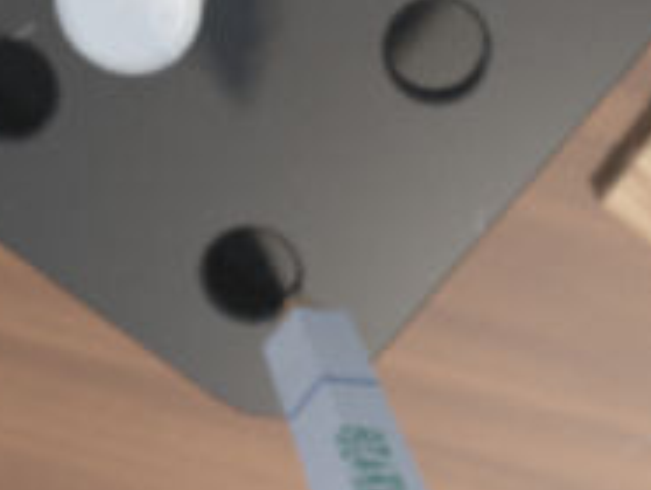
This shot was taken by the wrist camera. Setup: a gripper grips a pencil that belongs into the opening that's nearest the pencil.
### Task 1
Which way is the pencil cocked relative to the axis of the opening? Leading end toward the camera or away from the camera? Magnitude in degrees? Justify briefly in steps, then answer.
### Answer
Leading end at (293, 296)
30 mm back along its center line: (336, 408)
If it were straight, that would be at (288, 412)
The difference has a component of 6.3 px toward the camera
At about 9.6 px/mm, that's 6.3 / 9.6 = 0.7 mm
Its back end leans asin(0.7 / 30) = 1° that way, so its leading end points away from the camera
So: Away, 1°
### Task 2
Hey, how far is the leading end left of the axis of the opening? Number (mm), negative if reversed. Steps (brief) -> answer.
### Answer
Leading end at (293, 296), opening at (250, 275)
Gap along the axis ≈ 24.4 mm
Pushed straight in, it lands at (296, 220)
Its miss has a component of 41.9 px right
Scale that way ≈ 8.42 px/mm
Offset = 41.9 / 8.42 = 5.0 mm
So: -5.0
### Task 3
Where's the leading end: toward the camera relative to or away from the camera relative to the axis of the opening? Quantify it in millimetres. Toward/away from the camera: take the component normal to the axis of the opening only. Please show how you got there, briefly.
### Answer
Leading end at (293, 296), opening at (250, 275)
Gap along the axis ≈ 24.4 mm
Pushed straight in, it lands at (296, 220)
Its miss has a component of 59.1 px toward the camera
Scale that way ≈ 8.0 px/mm
Offset = 59.1 / 8.0 = 7.4 mm
So: Toward, 7.4 mm
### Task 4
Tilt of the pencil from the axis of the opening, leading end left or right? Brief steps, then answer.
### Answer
Leading end at (293, 296)
30 mm back along its center line: (336, 408)
If it were straight, that would be at (288, 412)
The difference has a component of 47.7 px right
At about 10.53 px/mm, that's 47.7 / 10.53 = 4.5 mm
Its back end leans asin(4.5 / 30) = 9° that way, so its leading end points left
So: Left
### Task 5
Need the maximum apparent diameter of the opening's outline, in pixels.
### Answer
95 px
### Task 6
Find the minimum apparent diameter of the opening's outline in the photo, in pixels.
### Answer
88 px
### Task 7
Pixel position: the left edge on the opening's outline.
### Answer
(203, 271)
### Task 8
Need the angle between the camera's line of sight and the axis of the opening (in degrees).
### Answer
21°
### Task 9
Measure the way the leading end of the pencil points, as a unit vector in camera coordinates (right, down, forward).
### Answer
[-0.23, -0.51, 0.83]
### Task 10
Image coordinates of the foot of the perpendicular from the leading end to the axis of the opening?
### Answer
(243, 355)
